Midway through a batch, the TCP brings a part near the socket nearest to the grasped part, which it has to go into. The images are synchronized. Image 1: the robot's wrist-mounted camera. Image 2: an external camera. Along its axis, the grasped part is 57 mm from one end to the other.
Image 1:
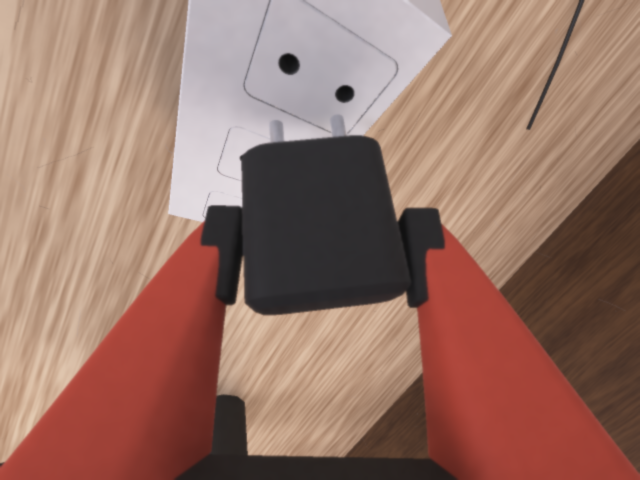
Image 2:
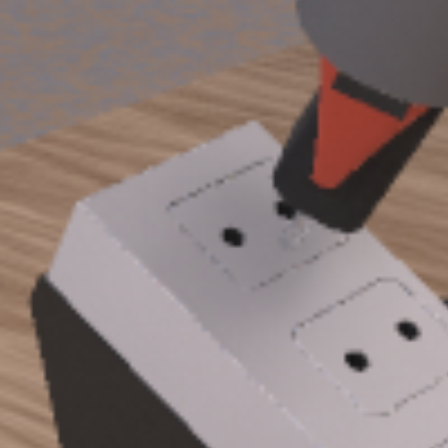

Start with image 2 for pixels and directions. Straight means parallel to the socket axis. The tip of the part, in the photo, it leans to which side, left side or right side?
left
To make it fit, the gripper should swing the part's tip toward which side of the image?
Right
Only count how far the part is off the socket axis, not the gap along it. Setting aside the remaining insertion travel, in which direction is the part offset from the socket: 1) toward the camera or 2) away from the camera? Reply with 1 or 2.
1
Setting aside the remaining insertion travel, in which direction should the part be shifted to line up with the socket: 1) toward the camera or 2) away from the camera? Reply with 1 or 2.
2
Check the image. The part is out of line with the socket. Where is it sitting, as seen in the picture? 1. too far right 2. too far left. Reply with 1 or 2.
1
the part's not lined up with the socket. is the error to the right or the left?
to the right
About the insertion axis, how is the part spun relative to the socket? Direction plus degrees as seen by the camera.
CCW 29°
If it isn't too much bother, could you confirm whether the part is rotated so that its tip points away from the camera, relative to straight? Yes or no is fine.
No
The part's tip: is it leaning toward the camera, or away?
toward
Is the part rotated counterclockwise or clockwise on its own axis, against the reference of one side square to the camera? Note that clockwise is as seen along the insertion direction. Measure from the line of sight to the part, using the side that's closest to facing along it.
counterclockwise
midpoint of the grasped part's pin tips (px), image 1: (306, 121)
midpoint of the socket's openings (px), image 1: (318, 80)
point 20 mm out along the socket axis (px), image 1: (317, 127)
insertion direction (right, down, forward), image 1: [0.02, -0.90, 0.44]
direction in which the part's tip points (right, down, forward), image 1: [-0.11, -0.94, 0.33]
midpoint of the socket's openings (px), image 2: (260, 223)
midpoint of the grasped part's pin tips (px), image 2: (295, 222)
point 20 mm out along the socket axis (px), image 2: (285, 168)
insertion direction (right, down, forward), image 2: [-0.42, 0.68, 0.60]
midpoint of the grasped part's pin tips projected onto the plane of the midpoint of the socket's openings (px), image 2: (284, 245)
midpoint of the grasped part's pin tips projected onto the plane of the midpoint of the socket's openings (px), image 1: (307, 102)
